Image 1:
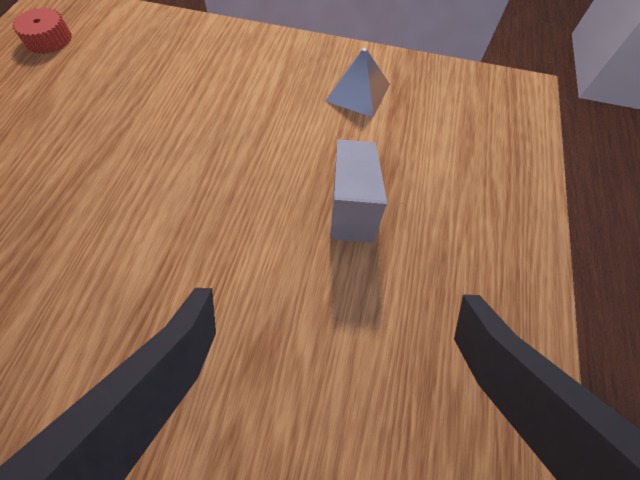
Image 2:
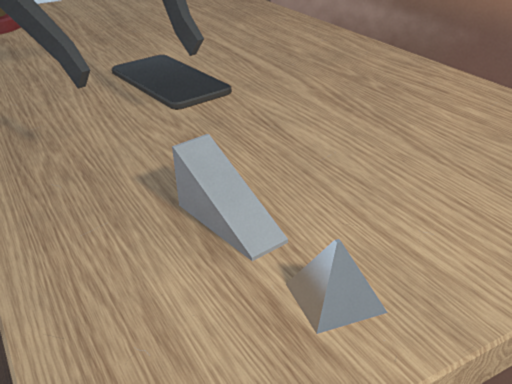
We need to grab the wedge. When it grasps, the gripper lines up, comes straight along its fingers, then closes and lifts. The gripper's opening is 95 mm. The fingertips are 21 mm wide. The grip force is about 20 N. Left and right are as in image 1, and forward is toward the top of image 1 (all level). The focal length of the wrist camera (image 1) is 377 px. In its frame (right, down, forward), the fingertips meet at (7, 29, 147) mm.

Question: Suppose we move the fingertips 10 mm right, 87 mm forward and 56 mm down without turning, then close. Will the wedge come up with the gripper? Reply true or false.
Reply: true

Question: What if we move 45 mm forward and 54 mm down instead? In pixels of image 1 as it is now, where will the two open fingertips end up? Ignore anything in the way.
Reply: (245, 262) and (411, 267)

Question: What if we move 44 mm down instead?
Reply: (234, 337) and (426, 342)

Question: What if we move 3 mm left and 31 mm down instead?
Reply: (222, 331) and (427, 336)

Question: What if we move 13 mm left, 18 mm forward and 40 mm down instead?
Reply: (210, 300) and (398, 305)
